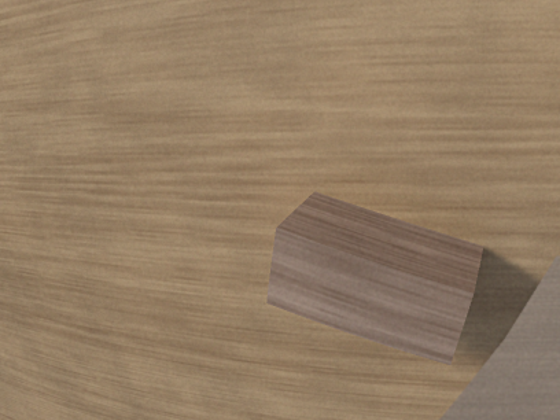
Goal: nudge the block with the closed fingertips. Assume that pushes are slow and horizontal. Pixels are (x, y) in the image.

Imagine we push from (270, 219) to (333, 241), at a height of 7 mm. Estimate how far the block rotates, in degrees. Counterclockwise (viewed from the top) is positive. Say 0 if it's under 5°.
0
